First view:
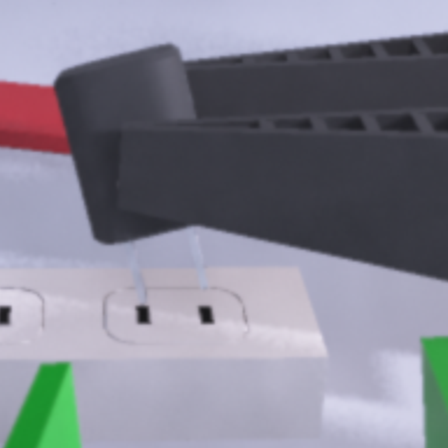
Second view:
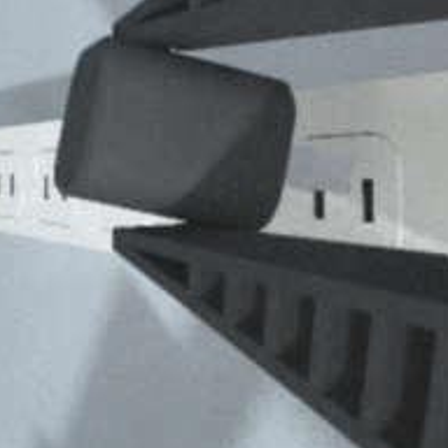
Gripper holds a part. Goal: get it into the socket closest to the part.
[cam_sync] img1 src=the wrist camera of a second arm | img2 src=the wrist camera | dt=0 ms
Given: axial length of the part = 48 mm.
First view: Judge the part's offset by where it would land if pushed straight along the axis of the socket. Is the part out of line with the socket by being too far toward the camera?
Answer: No
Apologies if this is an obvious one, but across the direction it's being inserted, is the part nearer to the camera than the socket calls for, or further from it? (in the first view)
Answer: further
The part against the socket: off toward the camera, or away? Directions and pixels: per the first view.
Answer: away
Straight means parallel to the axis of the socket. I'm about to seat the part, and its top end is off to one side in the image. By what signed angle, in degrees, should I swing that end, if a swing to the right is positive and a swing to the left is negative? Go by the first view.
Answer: 16°
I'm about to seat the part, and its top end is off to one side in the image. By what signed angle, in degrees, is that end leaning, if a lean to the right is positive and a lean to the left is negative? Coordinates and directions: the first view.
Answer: -16°
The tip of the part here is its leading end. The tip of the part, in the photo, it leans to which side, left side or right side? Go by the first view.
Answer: right
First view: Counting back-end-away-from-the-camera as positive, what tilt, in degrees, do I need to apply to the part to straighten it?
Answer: -14 degrees
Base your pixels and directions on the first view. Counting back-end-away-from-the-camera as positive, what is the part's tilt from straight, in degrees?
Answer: 14 degrees
